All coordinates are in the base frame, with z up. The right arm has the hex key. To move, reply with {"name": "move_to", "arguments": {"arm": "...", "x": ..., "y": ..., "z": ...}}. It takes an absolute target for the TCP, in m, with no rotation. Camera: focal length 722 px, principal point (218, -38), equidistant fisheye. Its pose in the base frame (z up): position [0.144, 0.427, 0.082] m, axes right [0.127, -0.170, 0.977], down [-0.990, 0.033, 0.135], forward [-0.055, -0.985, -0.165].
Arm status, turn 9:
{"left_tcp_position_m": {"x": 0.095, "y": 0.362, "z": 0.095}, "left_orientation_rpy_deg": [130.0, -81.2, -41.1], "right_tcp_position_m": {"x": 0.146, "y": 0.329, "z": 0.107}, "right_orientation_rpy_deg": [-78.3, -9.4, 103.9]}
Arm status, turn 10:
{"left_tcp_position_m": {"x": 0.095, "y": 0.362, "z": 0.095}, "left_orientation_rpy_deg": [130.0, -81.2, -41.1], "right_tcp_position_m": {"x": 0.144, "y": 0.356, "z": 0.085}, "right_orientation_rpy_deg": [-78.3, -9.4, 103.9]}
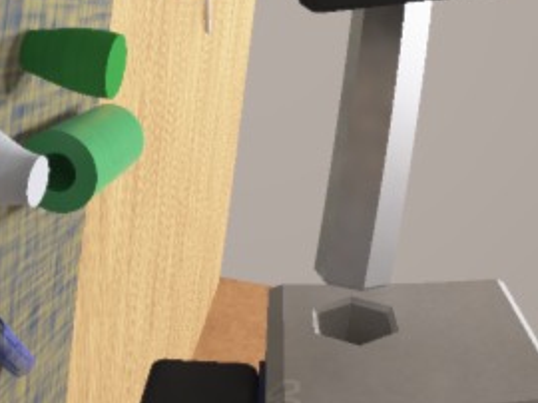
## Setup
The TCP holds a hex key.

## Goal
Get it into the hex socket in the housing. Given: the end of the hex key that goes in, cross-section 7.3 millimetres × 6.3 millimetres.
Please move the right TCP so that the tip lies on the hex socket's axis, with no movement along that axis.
{"name": "move_to", "arguments": {"arm": "right", "x": 0.144, "y": 0.353, "z": 0.086}}
